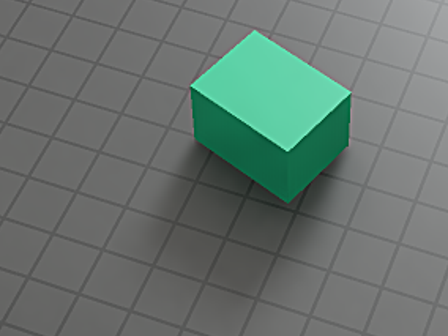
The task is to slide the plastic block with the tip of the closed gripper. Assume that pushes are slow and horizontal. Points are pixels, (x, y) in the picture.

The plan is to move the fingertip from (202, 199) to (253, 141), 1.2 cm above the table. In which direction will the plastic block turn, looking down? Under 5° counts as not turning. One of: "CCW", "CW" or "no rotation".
no rotation
